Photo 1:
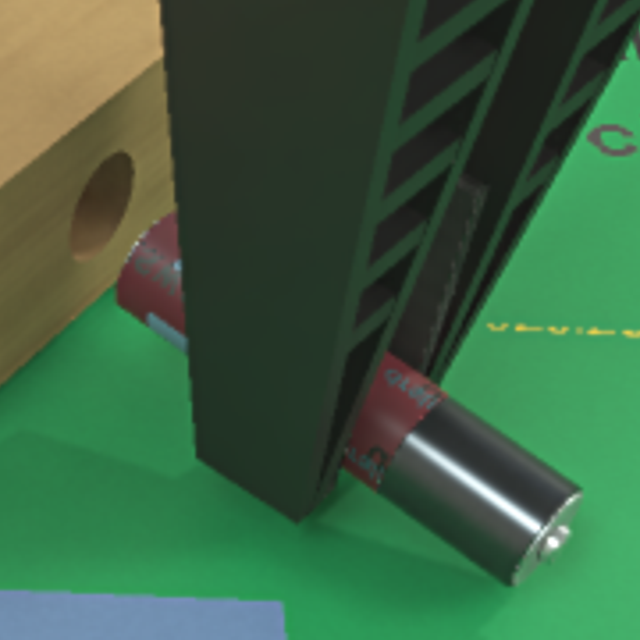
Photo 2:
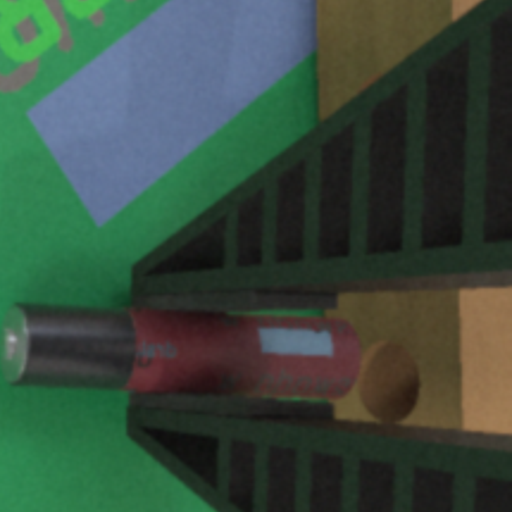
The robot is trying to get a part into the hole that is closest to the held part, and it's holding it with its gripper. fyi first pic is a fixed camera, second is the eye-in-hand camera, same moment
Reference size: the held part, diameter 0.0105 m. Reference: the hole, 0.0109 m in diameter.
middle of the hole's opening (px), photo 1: (102, 207)
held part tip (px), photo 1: (149, 256)
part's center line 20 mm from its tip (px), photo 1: (323, 380)
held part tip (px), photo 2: (339, 359)
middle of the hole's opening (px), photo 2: (387, 382)
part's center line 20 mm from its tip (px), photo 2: (193, 352)
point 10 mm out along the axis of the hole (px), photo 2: (324, 386)
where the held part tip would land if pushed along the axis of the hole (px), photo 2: (385, 356)
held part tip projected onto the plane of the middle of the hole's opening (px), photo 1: (81, 226)
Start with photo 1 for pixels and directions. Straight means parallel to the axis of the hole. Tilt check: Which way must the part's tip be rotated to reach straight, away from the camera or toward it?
The tip must be rotated 1.9° away from the camera.
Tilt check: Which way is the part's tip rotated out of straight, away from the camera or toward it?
The tip is rotated 1.9° toward the camera.
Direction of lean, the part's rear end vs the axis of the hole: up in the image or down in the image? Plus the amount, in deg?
10.3 degrees down
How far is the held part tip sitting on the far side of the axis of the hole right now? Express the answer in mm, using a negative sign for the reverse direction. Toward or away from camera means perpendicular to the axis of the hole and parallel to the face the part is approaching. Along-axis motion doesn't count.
-2.4
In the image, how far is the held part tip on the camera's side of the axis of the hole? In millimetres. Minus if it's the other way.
2.4
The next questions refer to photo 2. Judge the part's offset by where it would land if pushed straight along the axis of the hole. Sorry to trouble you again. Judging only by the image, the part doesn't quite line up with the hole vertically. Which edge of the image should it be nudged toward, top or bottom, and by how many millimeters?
Bottom, 3.4 mm
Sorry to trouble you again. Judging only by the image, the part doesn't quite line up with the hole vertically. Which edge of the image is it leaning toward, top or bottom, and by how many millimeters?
Top, 3.4 mm
